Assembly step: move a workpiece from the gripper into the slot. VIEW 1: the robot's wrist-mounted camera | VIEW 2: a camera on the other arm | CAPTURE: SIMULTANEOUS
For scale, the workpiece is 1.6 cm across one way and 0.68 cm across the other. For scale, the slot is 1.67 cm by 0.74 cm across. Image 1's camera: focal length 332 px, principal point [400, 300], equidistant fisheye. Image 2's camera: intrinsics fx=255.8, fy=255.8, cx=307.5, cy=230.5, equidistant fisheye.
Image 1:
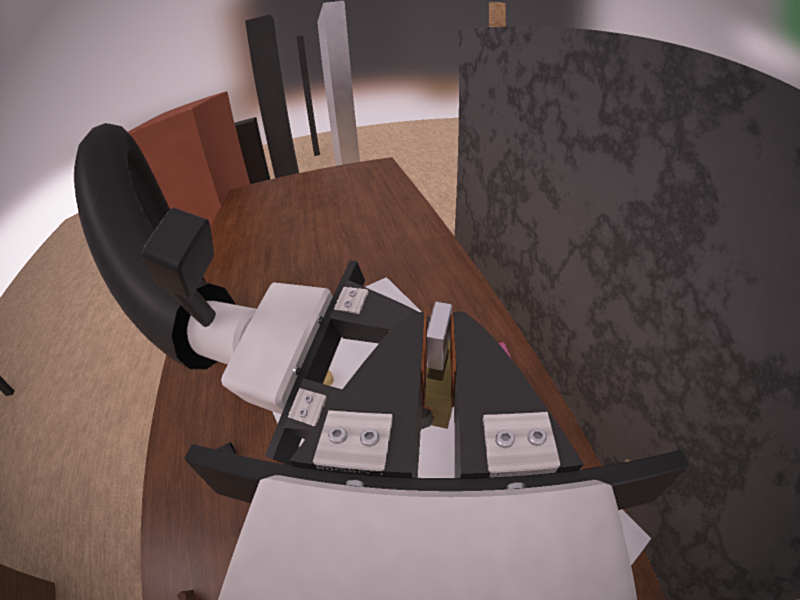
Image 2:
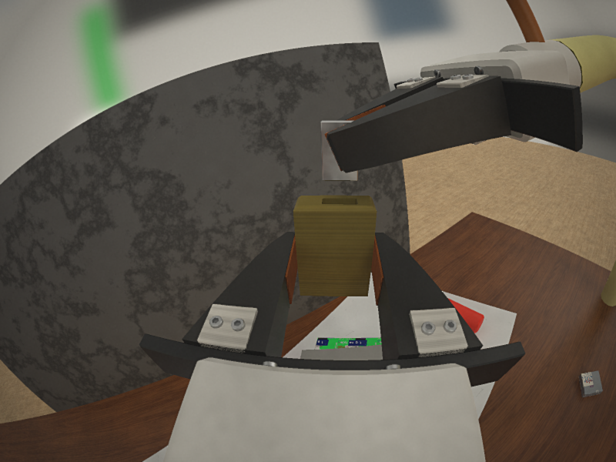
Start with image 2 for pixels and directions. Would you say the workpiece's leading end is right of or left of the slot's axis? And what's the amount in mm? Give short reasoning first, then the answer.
Tip at [339, 179], slot at [339, 201]
Gap along the axis ≈ 10.8 mm
Pushed straight in, it lands at [339, 201]
Its miss has a component of 0.0 px left
Scale that way ≈ 2.12 px/mm
Offset = 0.0 / 2.12 = 0.0 mm
Final answer: 0.0 mm
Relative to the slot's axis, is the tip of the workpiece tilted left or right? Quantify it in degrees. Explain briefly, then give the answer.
Tip at [339, 179]
20 mm back along its center line: [339, 135]
If it were straight, that would be at [339, 135]
The difference has a component of 0.0 px right
At about 2.31 px/mm, that's 0.0 / 2.31 = 0.0 mm
Its tail end leans asin(0.0 / 20) = 0° that way
Final answer: 0 degrees
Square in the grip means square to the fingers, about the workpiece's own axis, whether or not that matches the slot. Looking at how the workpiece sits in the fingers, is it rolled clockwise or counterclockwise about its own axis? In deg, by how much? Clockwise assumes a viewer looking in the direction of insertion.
Clockwise, 12 degrees
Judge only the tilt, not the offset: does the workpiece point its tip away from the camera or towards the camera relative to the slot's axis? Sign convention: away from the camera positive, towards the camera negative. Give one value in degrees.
0
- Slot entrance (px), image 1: [438, 363]
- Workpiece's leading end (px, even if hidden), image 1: [438, 352]
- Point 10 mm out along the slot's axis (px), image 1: [438, 353]
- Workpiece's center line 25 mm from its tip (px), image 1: [439, 322]
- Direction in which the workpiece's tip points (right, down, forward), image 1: [0.09, 0.58, 0.81]
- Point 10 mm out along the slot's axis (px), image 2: [339, 180]
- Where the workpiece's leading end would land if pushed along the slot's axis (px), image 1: [438, 363]
